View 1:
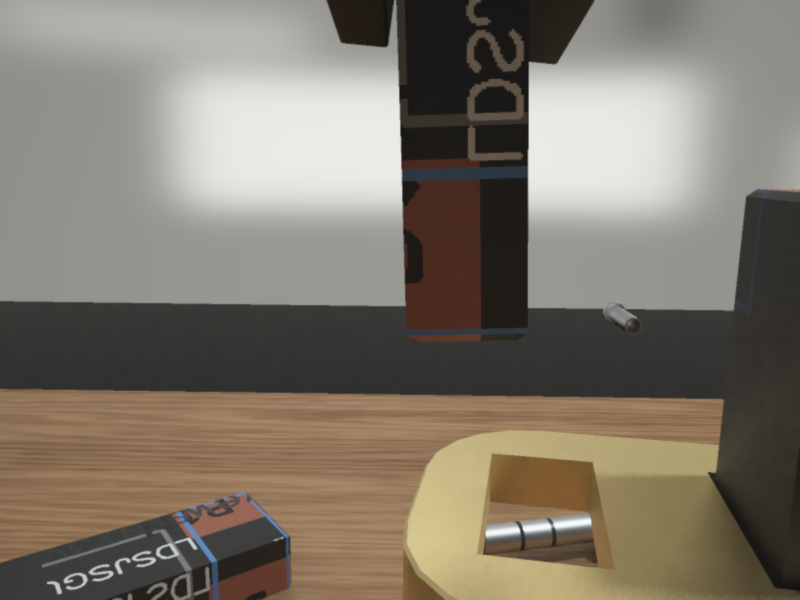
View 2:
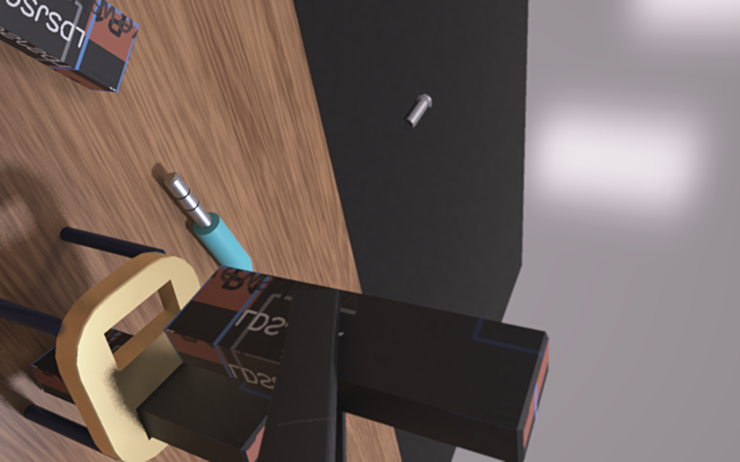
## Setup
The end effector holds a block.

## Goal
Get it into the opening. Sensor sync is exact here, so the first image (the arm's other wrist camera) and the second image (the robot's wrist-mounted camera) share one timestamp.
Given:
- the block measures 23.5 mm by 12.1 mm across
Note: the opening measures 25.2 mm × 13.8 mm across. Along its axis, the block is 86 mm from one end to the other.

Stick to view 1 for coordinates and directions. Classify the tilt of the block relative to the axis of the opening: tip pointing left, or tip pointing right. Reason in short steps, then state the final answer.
Tip at (462, 318)
30 mm back along its center line: (458, 48)
If it were straight, that would be at (469, 48)
The difference has a component of 10.9 px left
At about 9.21 px/mm, that's 10.9 / 9.21 = 1.2 mm
Its tail end leans asin(1.2 / 30) = 2° that way, so its tip points right
Answer: right

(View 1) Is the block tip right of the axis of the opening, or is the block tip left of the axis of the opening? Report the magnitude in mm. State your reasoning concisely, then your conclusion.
Tip at (462, 318), opening at (542, 501)
Gap along the axis ≈ 22.0 mm
Pushed straight in, it lands at (457, 490)
Its miss has a component of 85.6 px left
Scale that way ≈ 8.29 px/mm
Offset = 85.6 / 8.29 = 10.3 mm
Answer: 10.3 mm left

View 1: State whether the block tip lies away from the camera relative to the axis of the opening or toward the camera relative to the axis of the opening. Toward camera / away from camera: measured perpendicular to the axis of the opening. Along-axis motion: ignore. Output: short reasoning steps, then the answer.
View 1: tip at (462, 318), opening at (542, 501)
View 2: tip at (199, 311), opening at (146, 323)
Let g be the gap along the axis, d the offset away from view 1's camera, and s the offset to the right in view 1
s ≈ -10.3 mm
In view 1 it looks 19.5 mm out along the axis: 0.89 g + 0.46 d + 0.03 s = 19.5
In view 2 it looks -6.9 mm across the axis (down is positive): -0.8 d + 0.6 s = -6.9
Solving: g = 21.8 mm, d = 0.9 mm
Answer: away

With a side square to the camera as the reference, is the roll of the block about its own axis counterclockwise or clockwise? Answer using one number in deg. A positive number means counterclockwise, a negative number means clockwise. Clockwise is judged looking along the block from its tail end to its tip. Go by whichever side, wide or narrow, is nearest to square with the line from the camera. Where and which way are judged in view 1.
2

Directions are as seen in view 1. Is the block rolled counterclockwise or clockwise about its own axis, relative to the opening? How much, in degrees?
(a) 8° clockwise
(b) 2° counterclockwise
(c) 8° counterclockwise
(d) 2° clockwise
c
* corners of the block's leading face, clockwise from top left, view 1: (420, 301), (497, 299), (517, 340), (415, 342)
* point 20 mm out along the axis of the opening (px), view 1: (551, 340)
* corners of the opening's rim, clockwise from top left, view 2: (103, 333), (170, 279), (182, 315), (119, 371)
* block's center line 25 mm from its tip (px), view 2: (279, 331)
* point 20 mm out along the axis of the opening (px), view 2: (201, 341)
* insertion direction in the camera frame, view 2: [-0.90, -0.17, 0.41]
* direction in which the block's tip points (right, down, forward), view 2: [-0.89, -0.13, 0.43]
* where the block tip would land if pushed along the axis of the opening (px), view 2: (137, 293)

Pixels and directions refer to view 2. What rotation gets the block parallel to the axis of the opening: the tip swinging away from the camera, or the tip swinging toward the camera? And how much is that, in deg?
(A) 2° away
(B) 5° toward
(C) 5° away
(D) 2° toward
D
